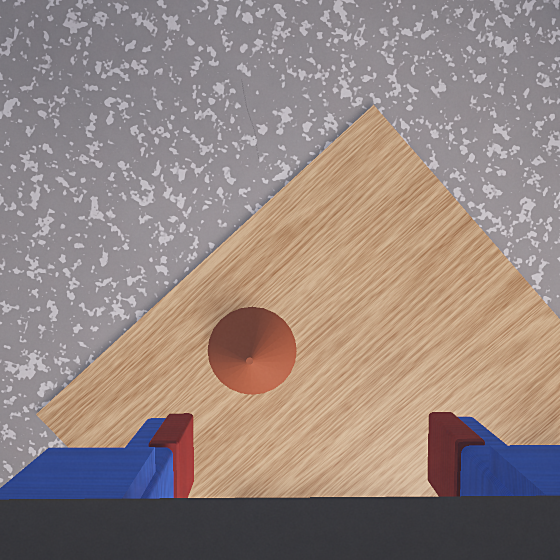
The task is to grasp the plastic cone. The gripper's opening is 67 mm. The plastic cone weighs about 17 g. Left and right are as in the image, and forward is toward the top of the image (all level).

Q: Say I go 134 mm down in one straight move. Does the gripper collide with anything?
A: Yes
